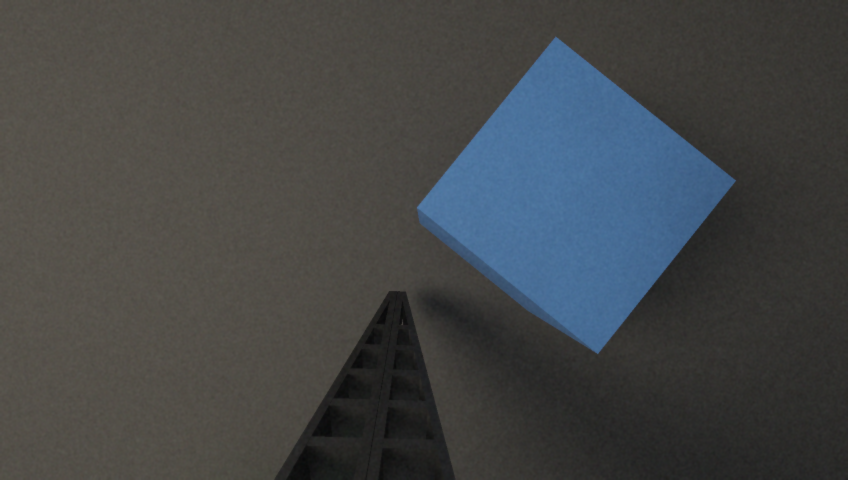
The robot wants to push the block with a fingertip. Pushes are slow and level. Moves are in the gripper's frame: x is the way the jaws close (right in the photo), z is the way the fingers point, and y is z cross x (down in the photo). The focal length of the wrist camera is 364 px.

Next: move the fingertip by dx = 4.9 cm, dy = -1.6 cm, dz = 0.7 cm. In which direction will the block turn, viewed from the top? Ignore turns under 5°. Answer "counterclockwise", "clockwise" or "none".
counterclockwise

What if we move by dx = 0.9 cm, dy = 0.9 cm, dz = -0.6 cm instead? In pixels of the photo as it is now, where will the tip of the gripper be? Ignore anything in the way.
(419, 326)

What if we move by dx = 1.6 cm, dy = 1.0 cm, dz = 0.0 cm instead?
(435, 322)
